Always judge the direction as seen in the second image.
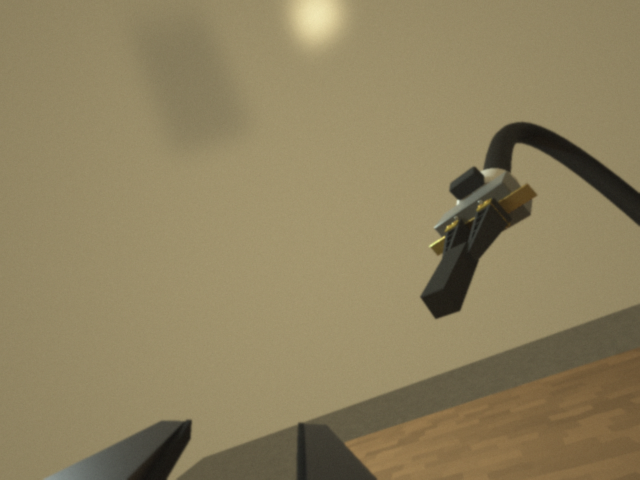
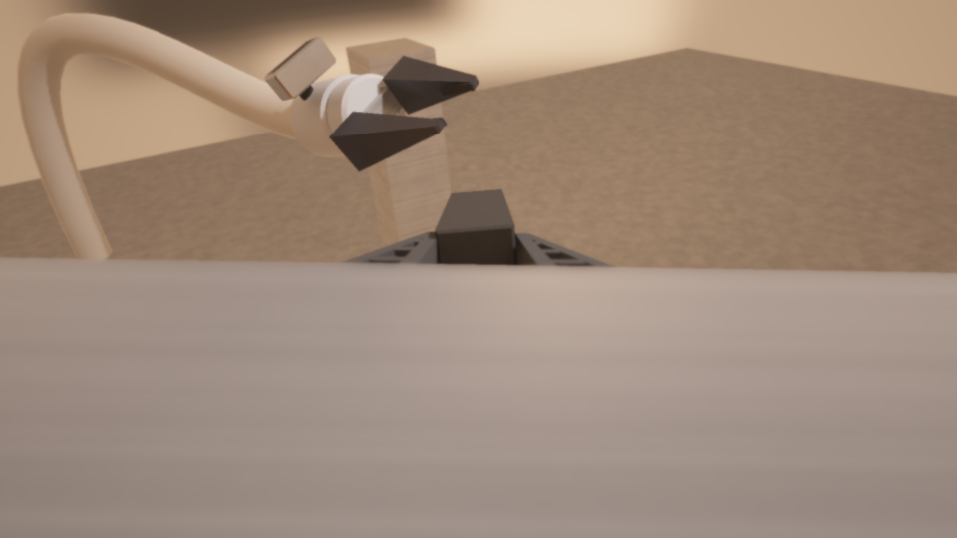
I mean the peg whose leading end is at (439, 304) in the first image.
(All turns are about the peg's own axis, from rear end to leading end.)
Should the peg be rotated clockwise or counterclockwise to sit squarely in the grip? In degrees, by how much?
Clockwise, 6°
